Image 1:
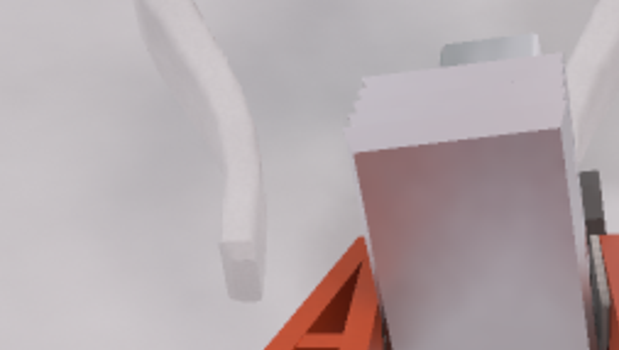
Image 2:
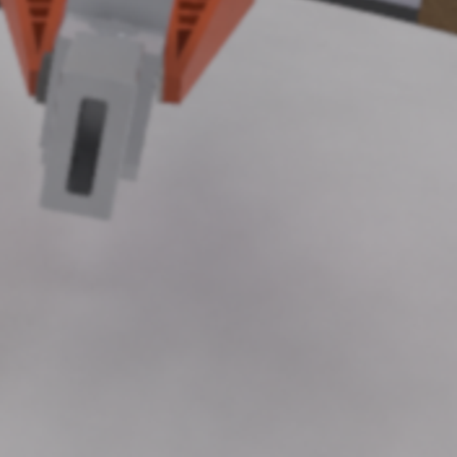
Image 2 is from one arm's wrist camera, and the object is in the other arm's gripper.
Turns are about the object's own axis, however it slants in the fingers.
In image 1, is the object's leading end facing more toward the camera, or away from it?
Away
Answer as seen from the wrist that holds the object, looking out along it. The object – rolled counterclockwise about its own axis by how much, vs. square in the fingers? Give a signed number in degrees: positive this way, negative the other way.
8
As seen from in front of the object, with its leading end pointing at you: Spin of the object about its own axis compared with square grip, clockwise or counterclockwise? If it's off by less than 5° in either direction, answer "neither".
Clockwise
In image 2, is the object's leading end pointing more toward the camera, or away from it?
Toward
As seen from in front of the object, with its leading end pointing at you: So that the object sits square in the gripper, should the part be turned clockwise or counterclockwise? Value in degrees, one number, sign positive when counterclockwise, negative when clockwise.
8
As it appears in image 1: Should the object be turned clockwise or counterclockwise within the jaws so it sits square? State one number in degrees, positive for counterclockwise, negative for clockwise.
-8
